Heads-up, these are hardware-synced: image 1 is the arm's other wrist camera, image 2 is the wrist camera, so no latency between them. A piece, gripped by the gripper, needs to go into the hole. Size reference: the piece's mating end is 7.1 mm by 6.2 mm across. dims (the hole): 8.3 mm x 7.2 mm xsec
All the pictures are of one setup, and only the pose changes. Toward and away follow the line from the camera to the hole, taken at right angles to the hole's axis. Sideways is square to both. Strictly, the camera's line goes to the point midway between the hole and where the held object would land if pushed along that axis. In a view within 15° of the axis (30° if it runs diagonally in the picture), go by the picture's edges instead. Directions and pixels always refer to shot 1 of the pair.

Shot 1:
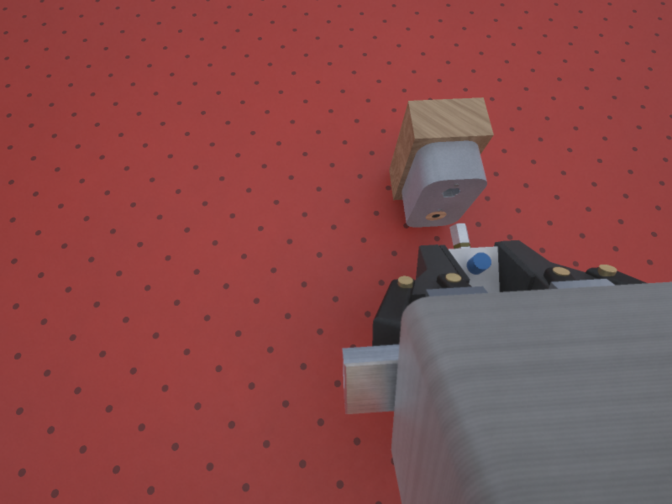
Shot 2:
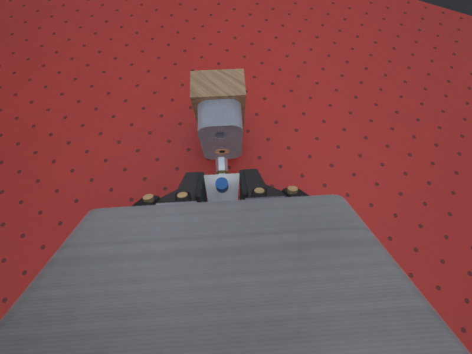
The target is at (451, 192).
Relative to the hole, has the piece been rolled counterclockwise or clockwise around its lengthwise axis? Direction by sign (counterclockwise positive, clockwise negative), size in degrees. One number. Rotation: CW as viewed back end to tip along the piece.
0

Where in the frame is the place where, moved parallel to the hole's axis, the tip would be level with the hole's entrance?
(451, 192)

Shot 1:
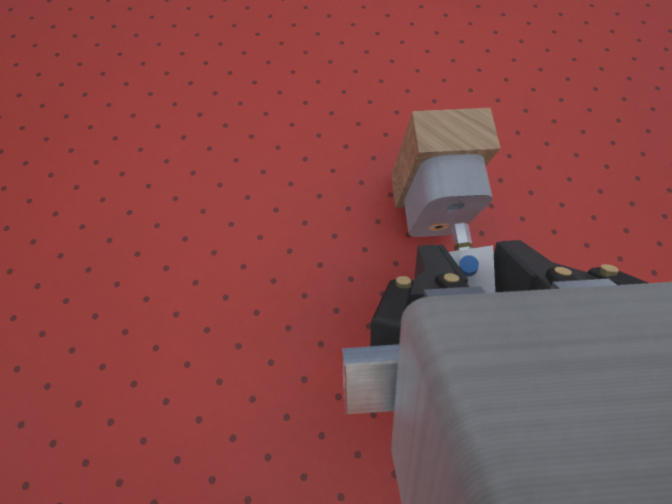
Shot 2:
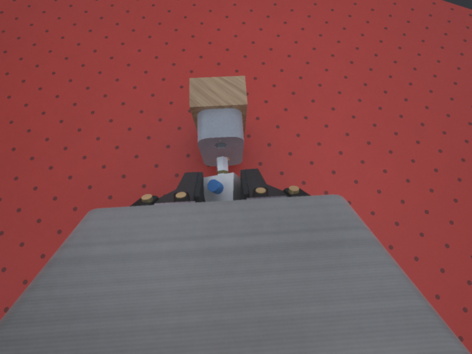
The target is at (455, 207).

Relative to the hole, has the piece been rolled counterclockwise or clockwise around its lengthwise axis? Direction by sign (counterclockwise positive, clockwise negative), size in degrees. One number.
20

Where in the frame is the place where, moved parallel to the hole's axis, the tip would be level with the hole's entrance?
(455, 207)

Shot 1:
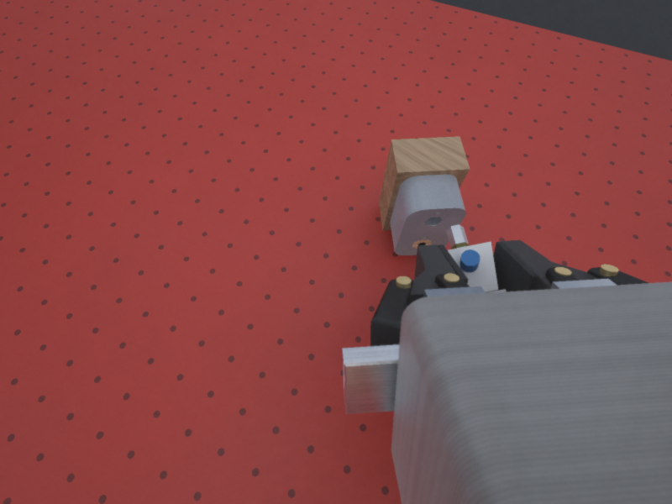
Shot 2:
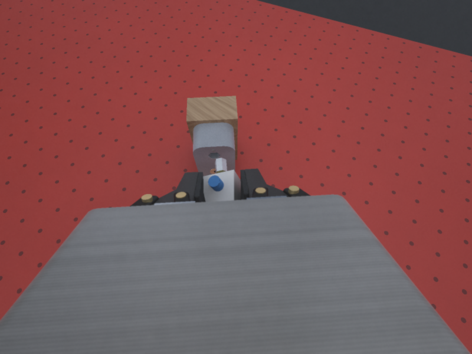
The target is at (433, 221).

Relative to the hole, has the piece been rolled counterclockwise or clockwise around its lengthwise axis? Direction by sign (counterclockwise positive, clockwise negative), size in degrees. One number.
16

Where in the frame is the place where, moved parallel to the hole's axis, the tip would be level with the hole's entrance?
(449, 208)
